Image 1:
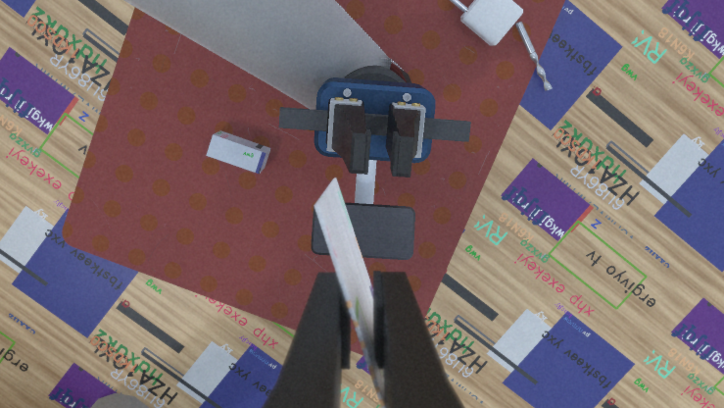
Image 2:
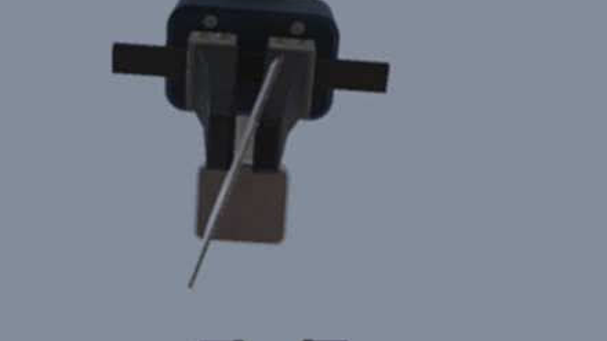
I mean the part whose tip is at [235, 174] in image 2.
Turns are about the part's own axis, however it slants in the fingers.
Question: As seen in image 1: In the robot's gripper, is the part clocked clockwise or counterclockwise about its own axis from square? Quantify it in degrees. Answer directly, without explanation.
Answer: counterclockwise, 18°
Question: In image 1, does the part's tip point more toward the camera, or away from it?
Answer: away
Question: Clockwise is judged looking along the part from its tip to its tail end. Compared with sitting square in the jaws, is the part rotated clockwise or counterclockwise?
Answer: clockwise
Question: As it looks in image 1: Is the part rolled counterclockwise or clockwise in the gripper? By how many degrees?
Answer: counterclockwise, 18°
